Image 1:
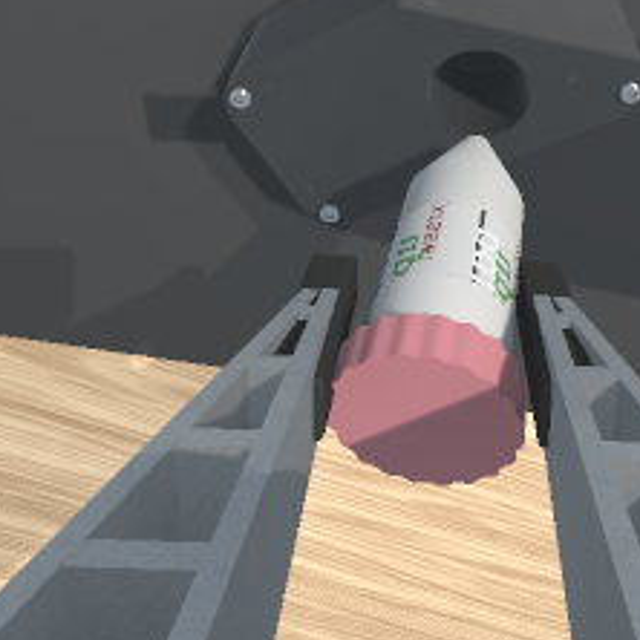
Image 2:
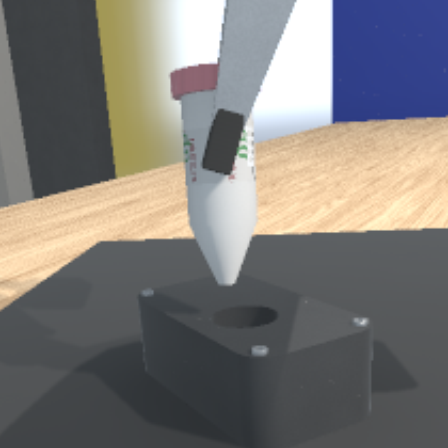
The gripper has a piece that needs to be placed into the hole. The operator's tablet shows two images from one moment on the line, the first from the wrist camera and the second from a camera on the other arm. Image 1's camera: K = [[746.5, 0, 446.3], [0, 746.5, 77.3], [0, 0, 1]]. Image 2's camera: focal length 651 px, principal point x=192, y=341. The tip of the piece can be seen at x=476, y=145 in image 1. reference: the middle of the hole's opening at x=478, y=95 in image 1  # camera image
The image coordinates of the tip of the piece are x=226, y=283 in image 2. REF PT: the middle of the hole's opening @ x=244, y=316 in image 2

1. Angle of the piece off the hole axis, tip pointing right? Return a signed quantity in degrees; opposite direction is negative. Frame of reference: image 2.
0

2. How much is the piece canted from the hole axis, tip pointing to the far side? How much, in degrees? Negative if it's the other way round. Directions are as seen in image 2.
-7

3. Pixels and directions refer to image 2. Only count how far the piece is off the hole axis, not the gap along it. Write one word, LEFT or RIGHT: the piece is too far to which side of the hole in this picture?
LEFT

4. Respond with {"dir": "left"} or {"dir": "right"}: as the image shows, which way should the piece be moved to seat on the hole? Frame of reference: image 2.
{"dir": "right"}
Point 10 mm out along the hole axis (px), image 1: x=479, y=120
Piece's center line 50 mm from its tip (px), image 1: x=441, y=326
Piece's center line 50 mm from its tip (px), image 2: x=218, y=128
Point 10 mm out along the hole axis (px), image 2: x=243, y=288
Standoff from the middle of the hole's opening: 12 mm
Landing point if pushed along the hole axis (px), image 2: x=228, y=316
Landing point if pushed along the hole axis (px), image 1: x=475, y=115

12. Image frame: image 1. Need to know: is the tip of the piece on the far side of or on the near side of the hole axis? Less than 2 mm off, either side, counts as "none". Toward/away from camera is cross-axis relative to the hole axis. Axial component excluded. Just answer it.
Far side
